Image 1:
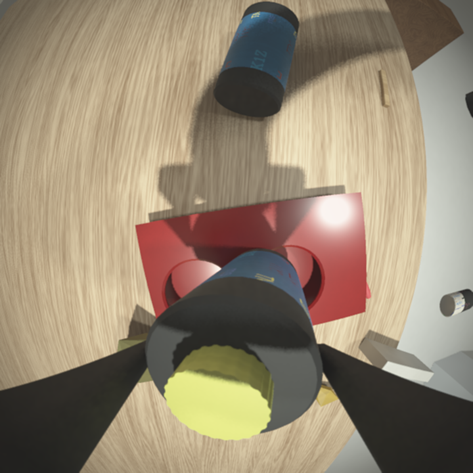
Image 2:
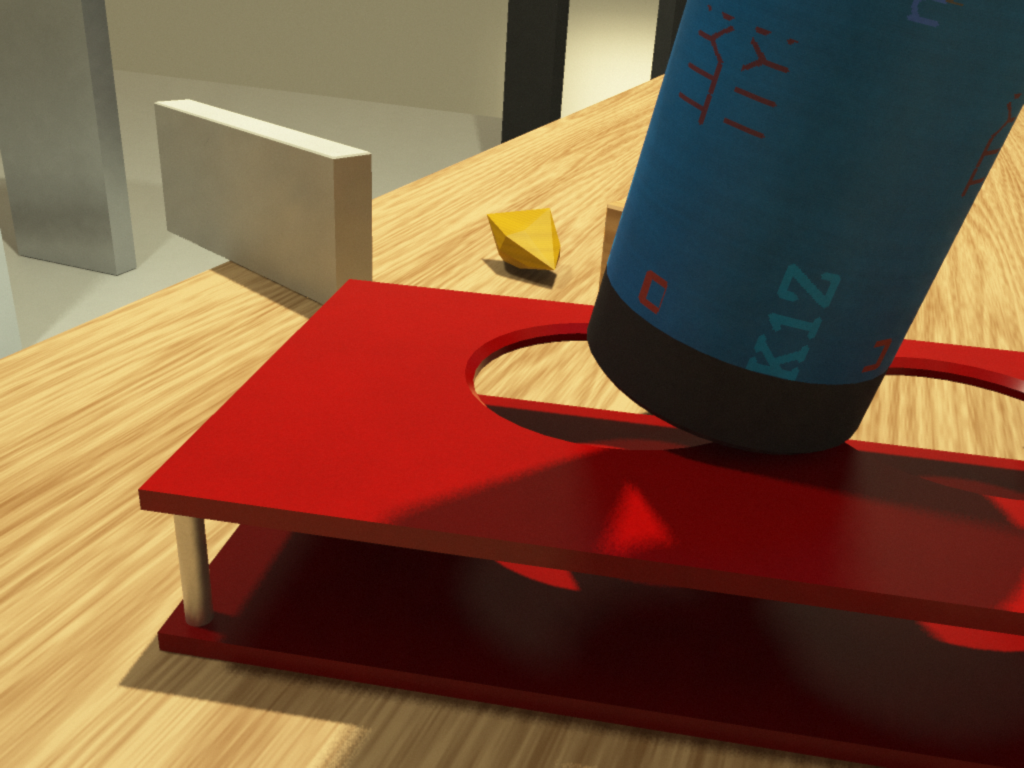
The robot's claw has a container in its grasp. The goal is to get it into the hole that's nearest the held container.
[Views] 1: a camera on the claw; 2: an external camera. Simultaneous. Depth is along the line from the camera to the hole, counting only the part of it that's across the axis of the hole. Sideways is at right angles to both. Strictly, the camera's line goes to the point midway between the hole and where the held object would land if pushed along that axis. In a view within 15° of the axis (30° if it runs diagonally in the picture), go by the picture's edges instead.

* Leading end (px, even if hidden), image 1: [261, 285]
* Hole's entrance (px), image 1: [288, 284]
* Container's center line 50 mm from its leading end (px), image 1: [253, 308]
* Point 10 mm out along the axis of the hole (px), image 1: [291, 288]
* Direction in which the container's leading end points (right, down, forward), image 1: [0.20, -0.06, 0.98]
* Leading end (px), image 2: [719, 374]
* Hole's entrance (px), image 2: [612, 377]
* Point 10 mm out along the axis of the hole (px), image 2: [616, 335]
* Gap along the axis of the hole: 5.6 mm
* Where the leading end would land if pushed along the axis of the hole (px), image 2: [715, 398]
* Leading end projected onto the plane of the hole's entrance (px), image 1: [260, 283]
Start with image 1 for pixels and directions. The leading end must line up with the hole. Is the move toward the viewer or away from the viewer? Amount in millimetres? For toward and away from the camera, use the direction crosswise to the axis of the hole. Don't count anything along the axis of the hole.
Away, 11.6 mm
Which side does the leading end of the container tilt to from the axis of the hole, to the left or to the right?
Right
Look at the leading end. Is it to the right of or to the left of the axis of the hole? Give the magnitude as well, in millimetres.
Left, 19.8 mm
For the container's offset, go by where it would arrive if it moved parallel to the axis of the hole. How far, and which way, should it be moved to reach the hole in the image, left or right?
19.8 mm right
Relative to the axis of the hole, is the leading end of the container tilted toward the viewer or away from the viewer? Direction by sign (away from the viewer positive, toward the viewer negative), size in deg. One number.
7.8
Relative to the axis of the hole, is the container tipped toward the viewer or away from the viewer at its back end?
Toward
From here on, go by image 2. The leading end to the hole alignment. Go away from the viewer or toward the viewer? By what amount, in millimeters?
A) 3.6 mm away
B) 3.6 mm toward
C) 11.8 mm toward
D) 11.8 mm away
A
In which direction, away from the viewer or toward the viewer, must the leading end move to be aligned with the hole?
Away
